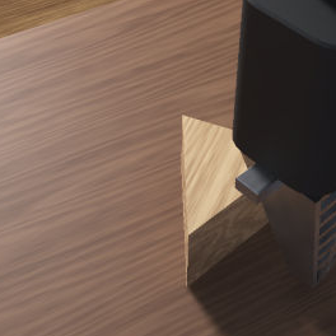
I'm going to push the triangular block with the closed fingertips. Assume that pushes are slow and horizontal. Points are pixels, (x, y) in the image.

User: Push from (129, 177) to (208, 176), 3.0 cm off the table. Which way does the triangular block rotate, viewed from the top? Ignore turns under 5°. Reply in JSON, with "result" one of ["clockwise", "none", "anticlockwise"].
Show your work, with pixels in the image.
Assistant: In the image, it goes mostly right.
The center of mass is at (222, 191). Projected to the push's height, it's at (223, 176).
The push's line passes through the center of mass.
Pushing right, through the center of mass, slides it with almost no turn.
Answer: {"result": "none"}
